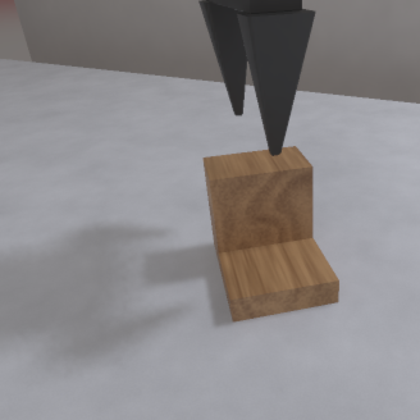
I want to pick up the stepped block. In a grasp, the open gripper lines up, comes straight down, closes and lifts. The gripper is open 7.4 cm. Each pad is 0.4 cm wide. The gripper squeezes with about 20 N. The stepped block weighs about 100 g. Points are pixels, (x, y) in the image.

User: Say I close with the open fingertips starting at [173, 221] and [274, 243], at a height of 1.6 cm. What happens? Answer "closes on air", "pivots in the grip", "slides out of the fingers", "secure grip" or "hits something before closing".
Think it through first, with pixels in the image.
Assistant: Way in: a finger hits the stepped block at [272, 171].
Answer: hits something before closing
